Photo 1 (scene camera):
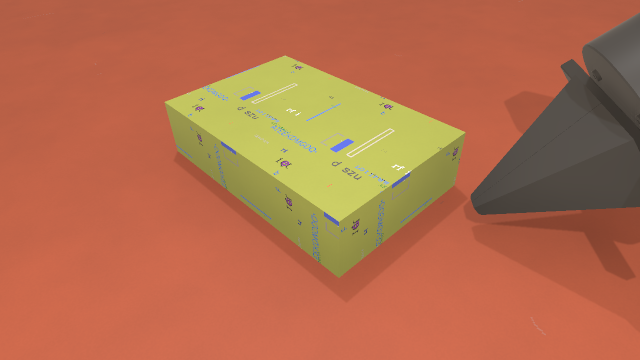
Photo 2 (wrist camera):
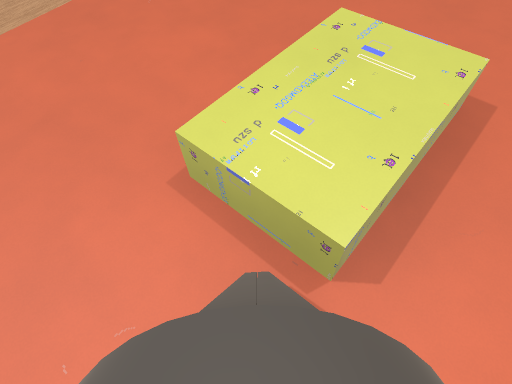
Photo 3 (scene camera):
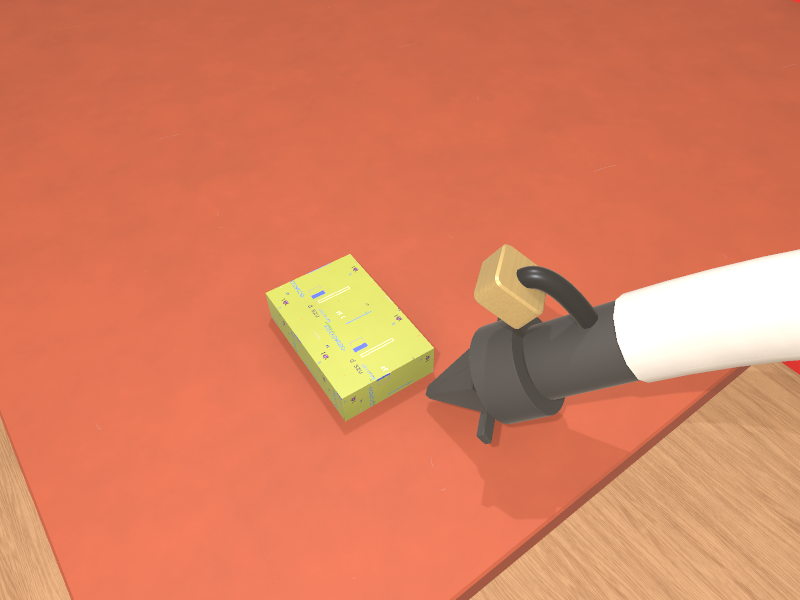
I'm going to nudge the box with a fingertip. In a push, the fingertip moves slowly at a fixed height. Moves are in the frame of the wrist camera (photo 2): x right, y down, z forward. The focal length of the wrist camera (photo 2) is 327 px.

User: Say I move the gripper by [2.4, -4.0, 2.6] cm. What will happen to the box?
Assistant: It slides along with almost no turn.

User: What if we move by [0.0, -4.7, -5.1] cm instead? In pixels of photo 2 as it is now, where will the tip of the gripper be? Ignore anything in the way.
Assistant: [258, 118]

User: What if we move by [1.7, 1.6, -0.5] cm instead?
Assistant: [306, 325]

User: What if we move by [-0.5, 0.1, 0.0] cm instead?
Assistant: [243, 280]

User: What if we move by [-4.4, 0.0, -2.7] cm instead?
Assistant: [104, 302]
